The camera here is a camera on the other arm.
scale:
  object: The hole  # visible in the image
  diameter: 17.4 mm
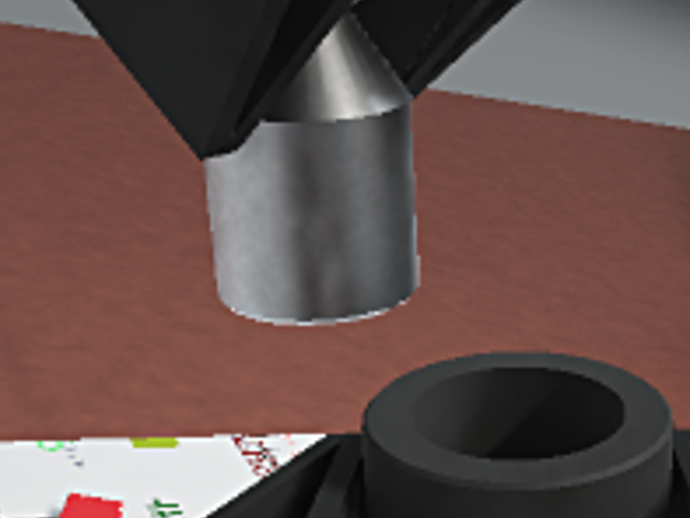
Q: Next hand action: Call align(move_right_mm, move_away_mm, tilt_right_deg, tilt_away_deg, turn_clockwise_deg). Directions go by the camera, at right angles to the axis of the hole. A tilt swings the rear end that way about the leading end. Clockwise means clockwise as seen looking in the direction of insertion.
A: align(15.9, -12.3, 0, 0, 0)
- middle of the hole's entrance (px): (518, 410)
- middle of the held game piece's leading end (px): (320, 290)
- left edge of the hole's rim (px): (409, 415)
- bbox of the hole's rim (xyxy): [409, 366, 625, 460]
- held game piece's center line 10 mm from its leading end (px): (311, 176)
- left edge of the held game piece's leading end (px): (225, 293)
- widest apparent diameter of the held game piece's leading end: 188 px
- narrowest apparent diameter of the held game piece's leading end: 64 px
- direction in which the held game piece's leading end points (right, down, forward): [-0.01, 0.91, 0.41]
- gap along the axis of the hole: 6.4 mm
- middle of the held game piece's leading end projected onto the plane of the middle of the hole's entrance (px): (325, 358)
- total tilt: 0 degrees
